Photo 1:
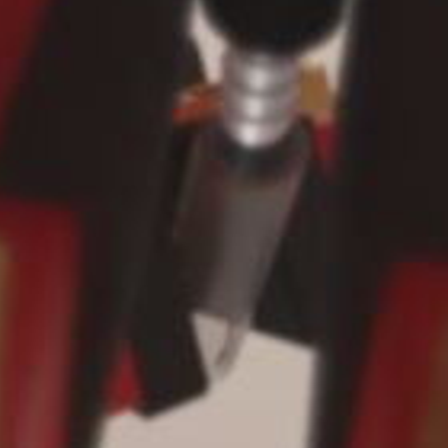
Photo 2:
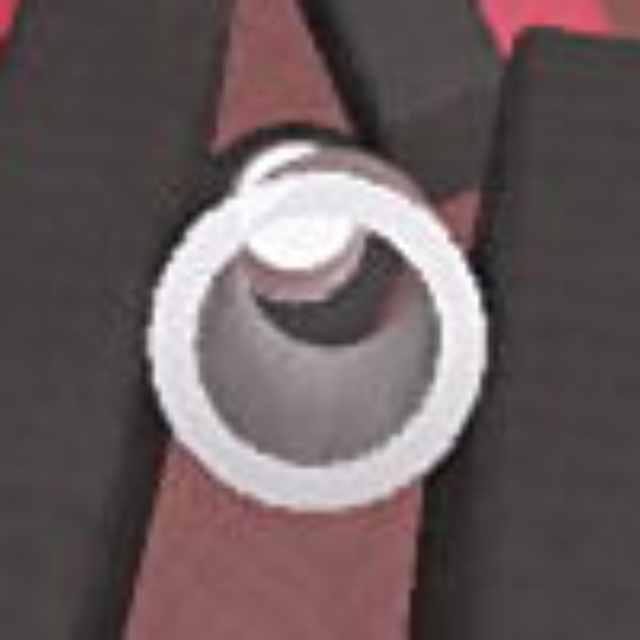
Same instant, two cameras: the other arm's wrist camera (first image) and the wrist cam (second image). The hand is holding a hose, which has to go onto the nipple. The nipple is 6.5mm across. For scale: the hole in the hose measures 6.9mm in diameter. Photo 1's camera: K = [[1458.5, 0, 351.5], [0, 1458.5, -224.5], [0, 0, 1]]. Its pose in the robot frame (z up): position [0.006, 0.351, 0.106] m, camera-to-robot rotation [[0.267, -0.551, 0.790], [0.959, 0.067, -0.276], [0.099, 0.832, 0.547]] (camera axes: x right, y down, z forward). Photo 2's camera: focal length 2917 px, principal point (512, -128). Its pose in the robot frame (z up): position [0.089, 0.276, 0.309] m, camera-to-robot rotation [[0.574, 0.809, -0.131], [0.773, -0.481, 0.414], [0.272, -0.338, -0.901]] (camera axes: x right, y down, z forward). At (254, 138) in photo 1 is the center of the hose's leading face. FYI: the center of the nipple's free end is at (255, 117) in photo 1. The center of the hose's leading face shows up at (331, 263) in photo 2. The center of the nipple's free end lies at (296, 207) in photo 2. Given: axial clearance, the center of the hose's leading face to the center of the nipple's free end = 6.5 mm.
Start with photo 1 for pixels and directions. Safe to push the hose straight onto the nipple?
No. Tilt the hose's tail end 4° to the right and 7° toward the viewer, pivoting on its leading end. Move the hose 3.2 mm toward the viewer. Then guide it straight on.

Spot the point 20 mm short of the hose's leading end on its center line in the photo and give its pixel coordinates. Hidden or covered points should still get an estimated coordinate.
(219, 255)

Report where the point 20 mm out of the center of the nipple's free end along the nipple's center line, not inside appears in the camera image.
(231, 269)

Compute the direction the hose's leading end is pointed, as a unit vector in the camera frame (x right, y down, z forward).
[0.20, -0.70, -0.68]

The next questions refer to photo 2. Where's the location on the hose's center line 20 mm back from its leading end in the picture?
(325, 296)

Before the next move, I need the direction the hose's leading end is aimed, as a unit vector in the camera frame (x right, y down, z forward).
[-0.05, 0.08, 1.00]

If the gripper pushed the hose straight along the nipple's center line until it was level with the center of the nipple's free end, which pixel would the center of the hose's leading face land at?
(329, 275)

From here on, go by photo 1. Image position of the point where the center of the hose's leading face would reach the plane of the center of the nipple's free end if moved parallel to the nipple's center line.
(262, 86)
